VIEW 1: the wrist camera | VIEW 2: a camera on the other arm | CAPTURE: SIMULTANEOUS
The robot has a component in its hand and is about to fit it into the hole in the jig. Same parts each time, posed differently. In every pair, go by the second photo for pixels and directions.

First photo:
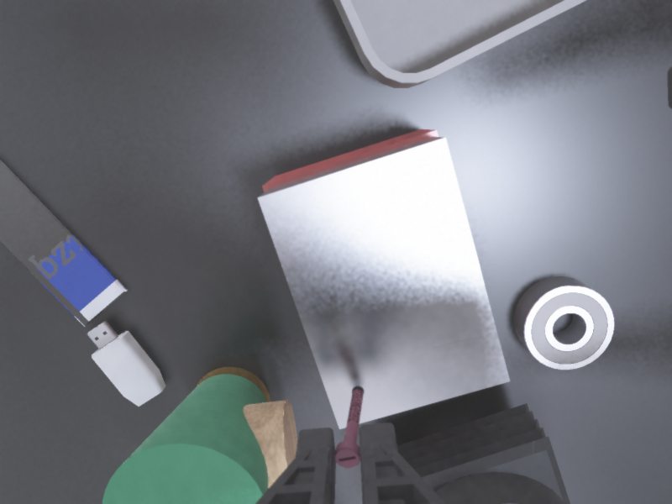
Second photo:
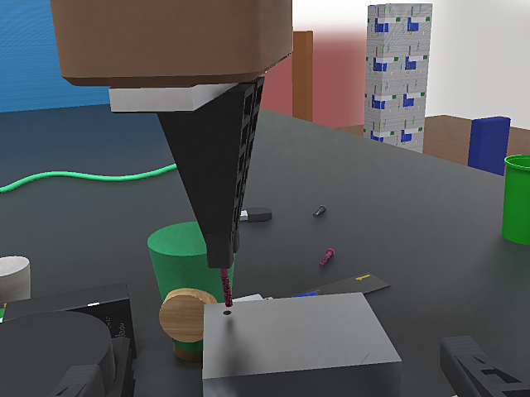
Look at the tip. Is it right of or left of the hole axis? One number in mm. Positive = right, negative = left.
0.9
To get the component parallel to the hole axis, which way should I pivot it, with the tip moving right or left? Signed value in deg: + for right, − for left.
-5
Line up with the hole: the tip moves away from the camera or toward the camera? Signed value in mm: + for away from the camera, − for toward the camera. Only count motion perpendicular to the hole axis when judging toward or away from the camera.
0.2
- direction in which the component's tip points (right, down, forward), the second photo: [0.13, 0.98, 0.17]

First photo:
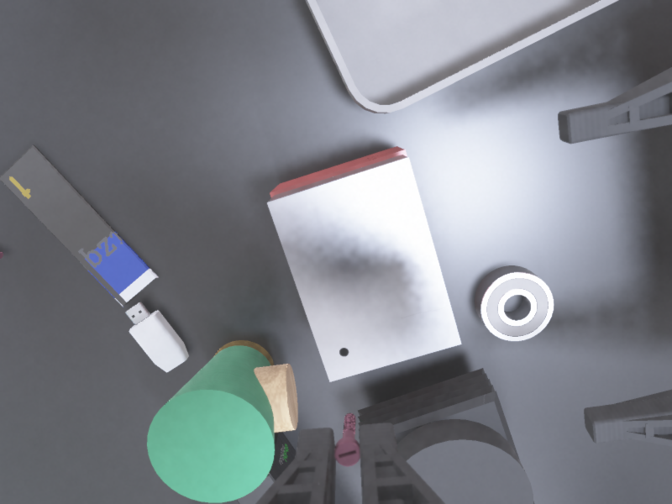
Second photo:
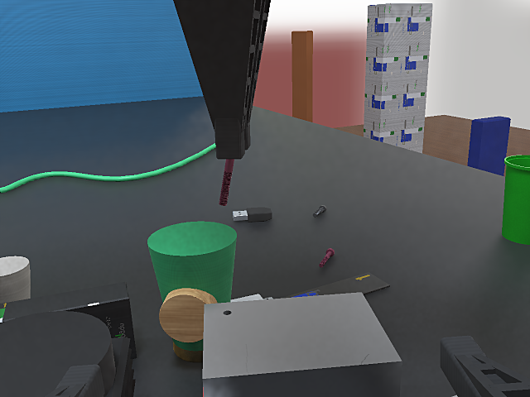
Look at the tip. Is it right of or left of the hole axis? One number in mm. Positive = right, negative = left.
0.7
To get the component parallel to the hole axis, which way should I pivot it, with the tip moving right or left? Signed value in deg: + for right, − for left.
12
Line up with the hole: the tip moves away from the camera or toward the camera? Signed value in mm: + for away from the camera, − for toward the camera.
2.0
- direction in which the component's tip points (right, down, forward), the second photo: [-0.18, 0.93, 0.32]

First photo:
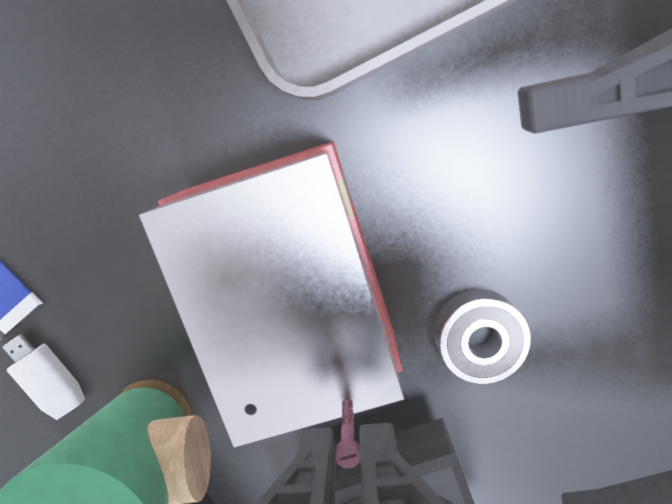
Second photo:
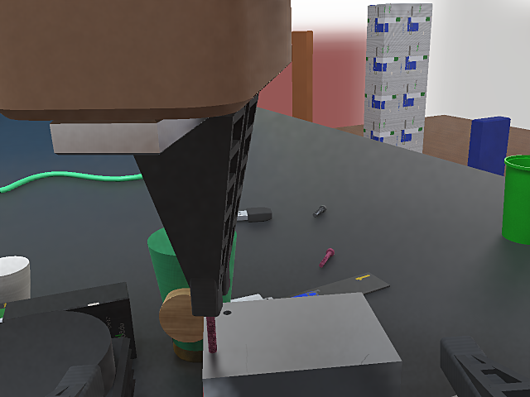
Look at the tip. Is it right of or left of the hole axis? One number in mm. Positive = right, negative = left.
-6.1
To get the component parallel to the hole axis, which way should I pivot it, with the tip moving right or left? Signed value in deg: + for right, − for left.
0
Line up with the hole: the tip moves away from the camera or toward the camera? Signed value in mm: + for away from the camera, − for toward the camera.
24.5
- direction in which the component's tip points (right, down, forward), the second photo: [0.03, 0.95, 0.31]

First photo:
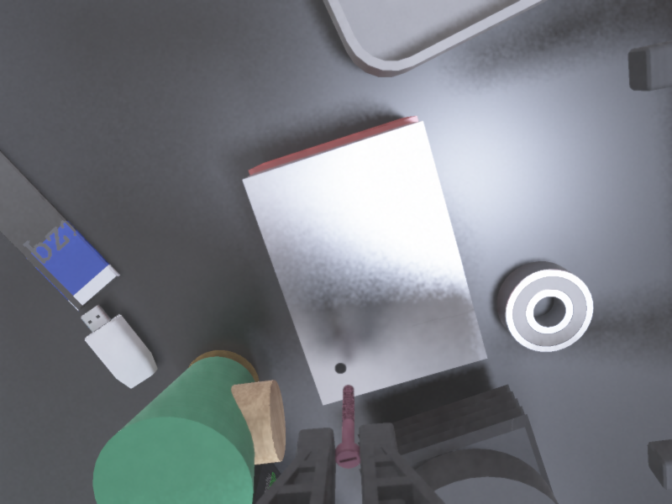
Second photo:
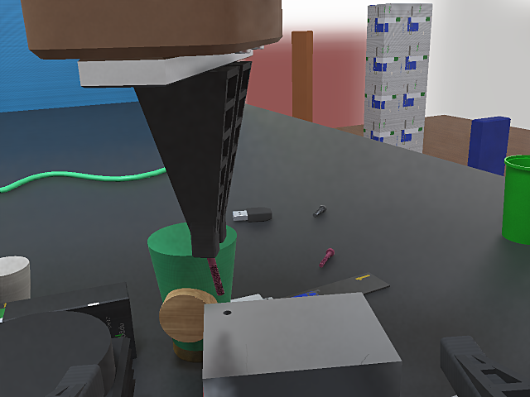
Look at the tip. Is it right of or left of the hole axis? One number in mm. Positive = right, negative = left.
-2.0
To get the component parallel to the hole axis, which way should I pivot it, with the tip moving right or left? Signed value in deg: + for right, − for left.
-11
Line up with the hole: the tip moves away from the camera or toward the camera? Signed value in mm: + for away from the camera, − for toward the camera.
1.6
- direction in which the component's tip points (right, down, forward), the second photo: [0.23, 0.94, 0.26]
